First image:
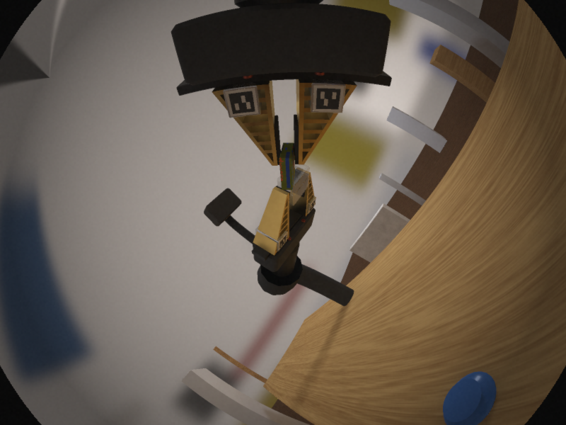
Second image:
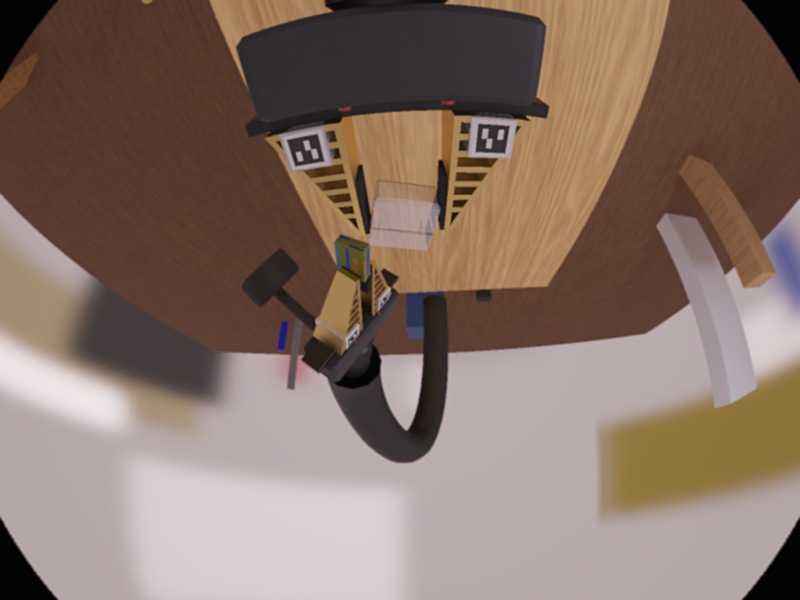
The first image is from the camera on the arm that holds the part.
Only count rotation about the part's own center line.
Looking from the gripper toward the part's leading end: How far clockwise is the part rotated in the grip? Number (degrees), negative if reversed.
7.4
